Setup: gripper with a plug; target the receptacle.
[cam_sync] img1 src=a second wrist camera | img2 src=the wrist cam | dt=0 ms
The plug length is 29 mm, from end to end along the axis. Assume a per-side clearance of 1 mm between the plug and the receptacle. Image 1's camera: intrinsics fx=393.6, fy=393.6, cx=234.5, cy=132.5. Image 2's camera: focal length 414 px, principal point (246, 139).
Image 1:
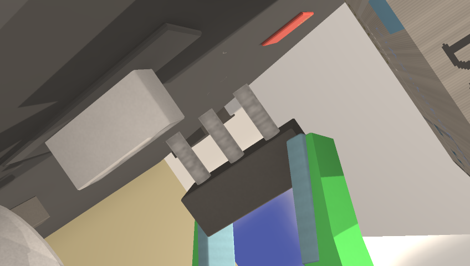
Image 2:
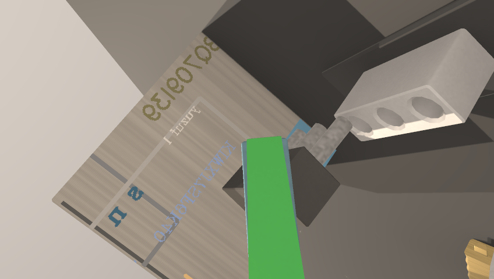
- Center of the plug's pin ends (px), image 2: (321, 128)
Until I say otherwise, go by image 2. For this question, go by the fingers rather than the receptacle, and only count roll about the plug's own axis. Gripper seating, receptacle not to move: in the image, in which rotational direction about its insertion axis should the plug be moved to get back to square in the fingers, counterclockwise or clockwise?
Counterclockwise
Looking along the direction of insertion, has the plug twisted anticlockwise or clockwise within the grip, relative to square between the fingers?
clockwise
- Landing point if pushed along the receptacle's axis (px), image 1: (200, 106)
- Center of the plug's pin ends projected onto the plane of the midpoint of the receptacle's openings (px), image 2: (325, 122)
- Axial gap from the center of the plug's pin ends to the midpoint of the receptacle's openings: 2.3 mm
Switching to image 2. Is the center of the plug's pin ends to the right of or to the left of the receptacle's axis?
Left
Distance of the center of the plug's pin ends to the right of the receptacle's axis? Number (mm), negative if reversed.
-12.8
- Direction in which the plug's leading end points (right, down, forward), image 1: [-0.58, -0.81, -0.09]
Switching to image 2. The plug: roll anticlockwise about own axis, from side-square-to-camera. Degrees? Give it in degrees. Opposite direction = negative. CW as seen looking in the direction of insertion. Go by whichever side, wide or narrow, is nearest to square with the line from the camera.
-17
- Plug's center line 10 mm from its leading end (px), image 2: (300, 153)
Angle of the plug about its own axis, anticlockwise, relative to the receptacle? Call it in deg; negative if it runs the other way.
0
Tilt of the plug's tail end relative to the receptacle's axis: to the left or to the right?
Left
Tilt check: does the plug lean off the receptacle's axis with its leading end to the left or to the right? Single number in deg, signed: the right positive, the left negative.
4
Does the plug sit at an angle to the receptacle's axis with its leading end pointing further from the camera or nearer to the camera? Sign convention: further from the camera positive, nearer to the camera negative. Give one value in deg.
2
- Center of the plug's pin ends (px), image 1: (204, 113)
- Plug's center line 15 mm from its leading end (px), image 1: (236, 156)
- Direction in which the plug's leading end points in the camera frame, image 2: [0.63, -0.71, 0.31]
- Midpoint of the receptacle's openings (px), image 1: (131, 154)
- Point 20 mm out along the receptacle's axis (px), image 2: (345, 186)
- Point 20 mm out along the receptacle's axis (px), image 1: (171, 212)
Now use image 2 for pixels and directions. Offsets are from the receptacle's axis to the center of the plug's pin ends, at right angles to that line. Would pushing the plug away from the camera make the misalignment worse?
Yes
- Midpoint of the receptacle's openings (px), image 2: (388, 119)
